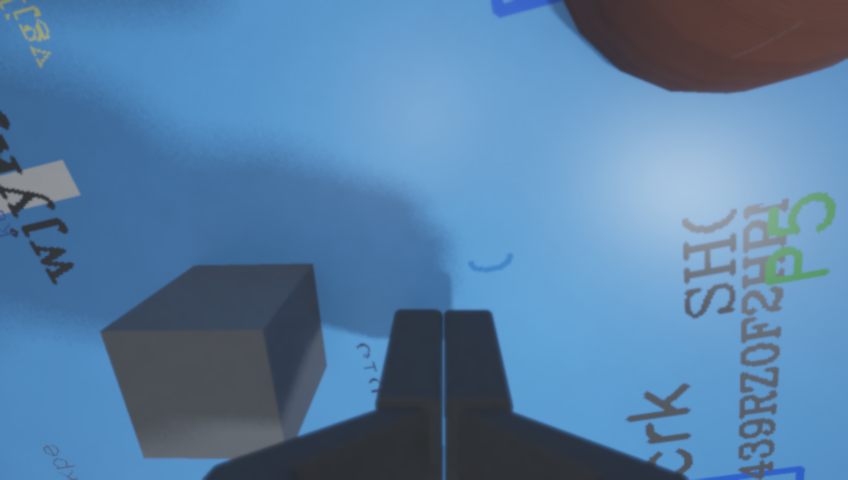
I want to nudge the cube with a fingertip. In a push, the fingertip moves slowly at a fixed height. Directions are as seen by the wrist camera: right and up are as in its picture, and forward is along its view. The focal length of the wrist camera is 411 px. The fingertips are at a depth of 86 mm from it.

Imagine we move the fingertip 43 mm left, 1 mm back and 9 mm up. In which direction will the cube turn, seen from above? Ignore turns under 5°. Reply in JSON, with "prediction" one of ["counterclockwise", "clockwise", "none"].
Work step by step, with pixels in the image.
The push goes from (443, 344) to (236, 302).
In the image, it goes mostly left.
The center of mass is at (236, 352). Projected to the push's height, it's at (240, 346).
The push's line passes above the center of mass.
Pushing left, above the center of mass, turns it counterclockwise.
Answer: {"prediction": "counterclockwise"}
